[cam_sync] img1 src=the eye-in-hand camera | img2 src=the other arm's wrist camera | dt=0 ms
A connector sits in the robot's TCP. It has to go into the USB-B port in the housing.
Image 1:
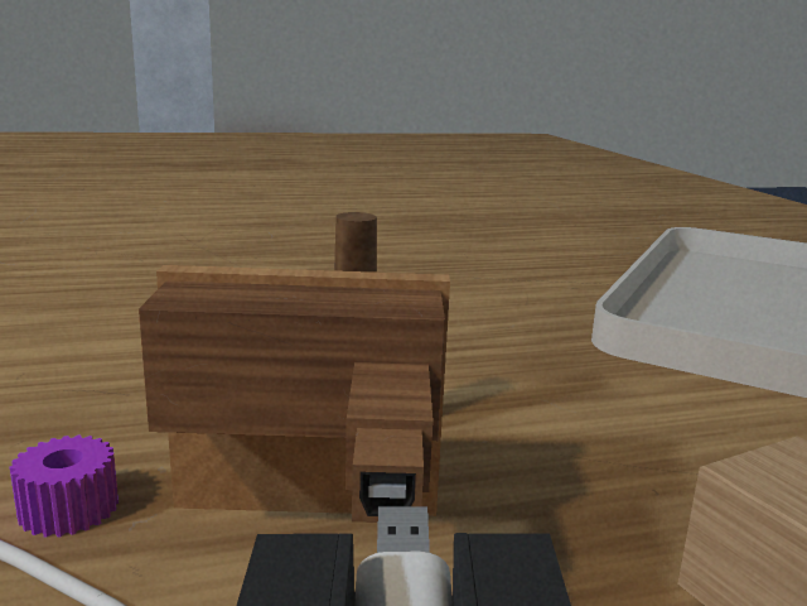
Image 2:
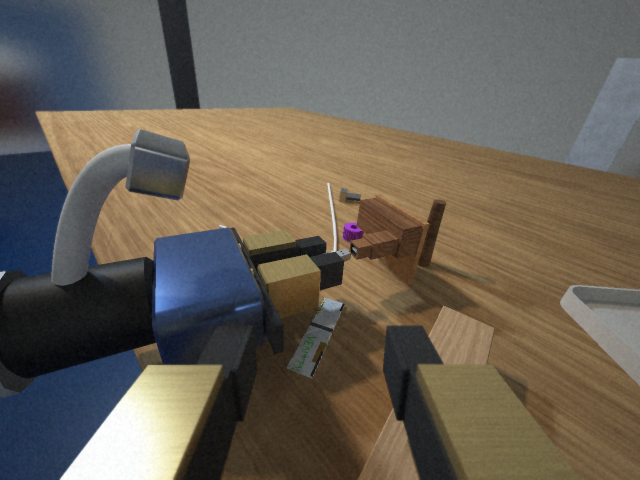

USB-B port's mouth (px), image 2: (353,250)
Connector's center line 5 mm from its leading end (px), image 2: (343,256)
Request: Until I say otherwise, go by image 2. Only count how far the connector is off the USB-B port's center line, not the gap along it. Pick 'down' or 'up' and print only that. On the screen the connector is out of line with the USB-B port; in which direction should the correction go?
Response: up
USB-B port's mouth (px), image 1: (387,494)
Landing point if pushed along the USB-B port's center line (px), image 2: (355,252)
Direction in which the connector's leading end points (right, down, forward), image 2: [0.89, -0.29, 0.35]
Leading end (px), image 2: (348,254)
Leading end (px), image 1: (403,522)
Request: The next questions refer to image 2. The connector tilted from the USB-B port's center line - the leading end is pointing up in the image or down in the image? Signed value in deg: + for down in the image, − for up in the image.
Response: -6
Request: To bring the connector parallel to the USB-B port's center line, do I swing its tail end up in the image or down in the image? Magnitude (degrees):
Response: 6° up
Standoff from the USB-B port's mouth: 7 mm
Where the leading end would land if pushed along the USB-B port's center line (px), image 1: (402,499)
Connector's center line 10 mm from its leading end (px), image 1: (403,568)
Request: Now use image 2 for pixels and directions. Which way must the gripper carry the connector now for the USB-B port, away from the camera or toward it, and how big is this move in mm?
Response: Away from the camera, 2 mm.
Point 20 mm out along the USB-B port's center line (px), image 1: (384,570)
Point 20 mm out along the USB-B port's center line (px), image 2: (332,254)
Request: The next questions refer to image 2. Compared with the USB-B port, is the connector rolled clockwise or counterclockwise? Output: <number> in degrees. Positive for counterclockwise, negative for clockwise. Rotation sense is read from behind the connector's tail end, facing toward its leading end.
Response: 2
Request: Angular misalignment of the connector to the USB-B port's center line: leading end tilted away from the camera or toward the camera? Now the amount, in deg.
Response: 4° toward
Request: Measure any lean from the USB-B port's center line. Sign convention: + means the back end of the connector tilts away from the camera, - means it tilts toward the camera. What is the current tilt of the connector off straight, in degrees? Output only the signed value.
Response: +4
